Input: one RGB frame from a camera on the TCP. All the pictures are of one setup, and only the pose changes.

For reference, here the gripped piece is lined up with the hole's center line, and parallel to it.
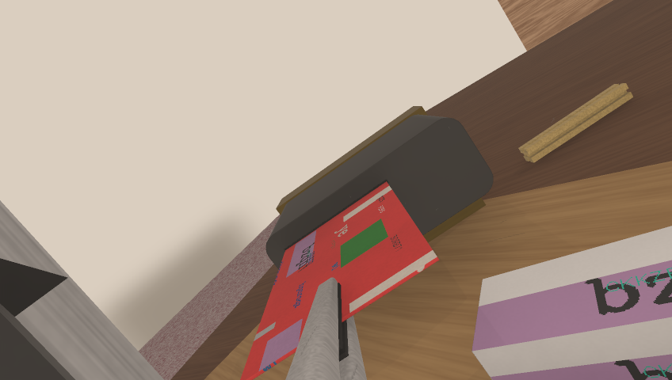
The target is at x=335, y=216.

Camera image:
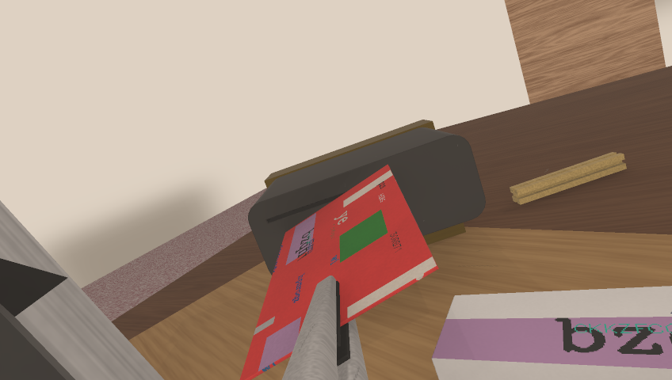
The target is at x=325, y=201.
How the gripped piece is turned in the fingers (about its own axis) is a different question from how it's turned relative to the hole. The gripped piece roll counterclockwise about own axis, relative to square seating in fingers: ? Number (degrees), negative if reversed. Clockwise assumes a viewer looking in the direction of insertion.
0
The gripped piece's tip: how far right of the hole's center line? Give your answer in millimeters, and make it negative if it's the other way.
+4.4
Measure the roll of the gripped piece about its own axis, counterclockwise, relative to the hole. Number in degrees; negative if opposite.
+16
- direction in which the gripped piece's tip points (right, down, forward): [0.01, -0.31, 0.95]

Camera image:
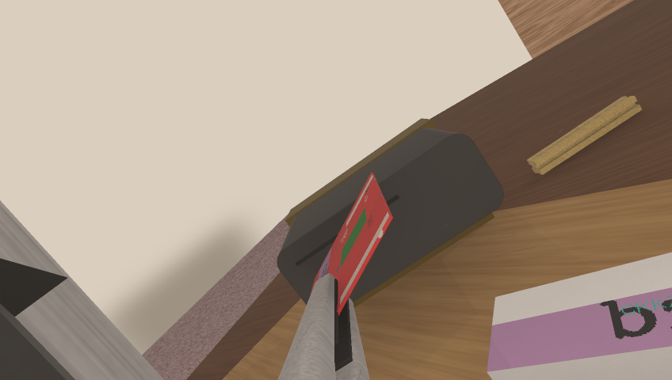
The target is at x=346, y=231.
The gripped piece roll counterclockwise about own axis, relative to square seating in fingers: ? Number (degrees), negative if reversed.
+28
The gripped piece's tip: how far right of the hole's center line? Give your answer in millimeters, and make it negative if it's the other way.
-1.4
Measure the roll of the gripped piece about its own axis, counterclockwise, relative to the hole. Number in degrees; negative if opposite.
+28
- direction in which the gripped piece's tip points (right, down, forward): [0.04, -0.15, 0.99]

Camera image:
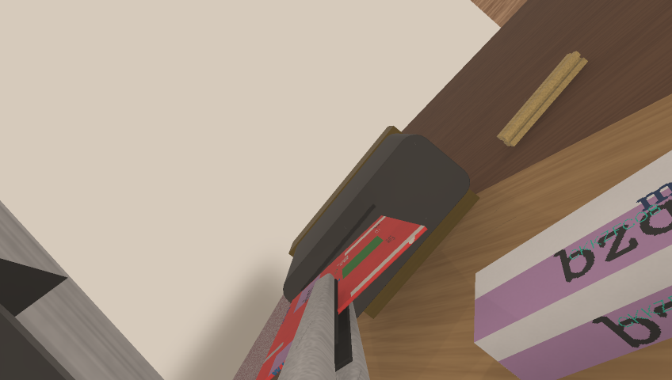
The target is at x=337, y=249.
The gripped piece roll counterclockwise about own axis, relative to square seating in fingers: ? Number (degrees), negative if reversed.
+7
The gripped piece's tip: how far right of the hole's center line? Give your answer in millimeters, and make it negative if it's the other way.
+0.1
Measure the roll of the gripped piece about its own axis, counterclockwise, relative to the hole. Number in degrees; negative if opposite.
-7
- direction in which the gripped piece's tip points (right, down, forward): [0.00, 0.04, 1.00]

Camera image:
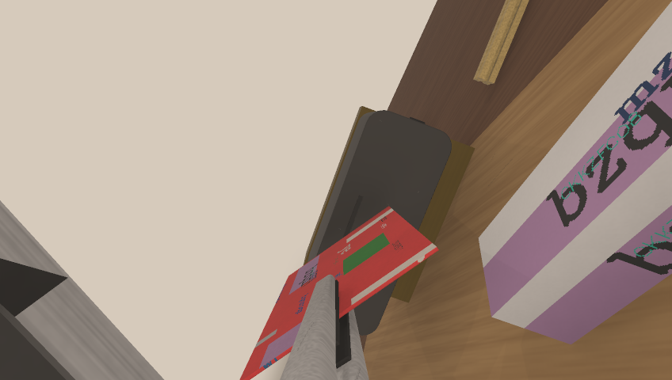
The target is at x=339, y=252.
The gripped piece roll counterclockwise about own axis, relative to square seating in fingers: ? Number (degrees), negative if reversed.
0
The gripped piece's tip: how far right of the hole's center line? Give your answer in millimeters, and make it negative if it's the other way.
-0.3
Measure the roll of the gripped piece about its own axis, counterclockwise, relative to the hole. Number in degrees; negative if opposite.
-35
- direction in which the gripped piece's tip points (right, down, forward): [0.01, -0.06, 1.00]
